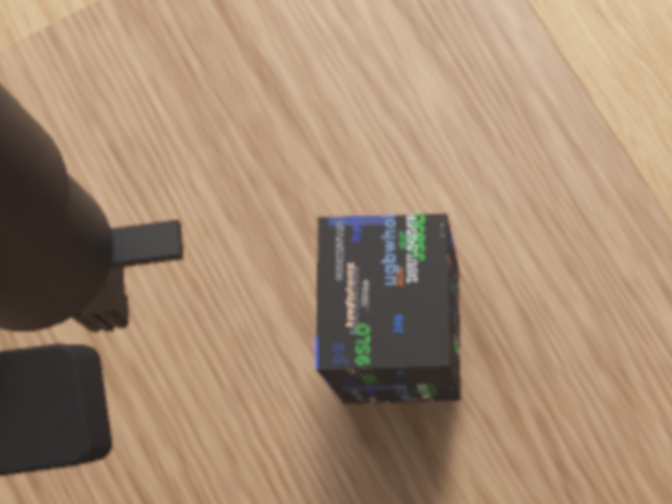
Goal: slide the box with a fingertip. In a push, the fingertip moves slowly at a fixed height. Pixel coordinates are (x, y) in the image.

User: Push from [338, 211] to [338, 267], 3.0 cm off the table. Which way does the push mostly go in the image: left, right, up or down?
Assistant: down

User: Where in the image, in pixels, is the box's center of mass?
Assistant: [393, 313]

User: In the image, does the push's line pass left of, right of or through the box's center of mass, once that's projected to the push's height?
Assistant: Left of it

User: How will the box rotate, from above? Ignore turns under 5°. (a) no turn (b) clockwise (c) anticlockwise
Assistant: c
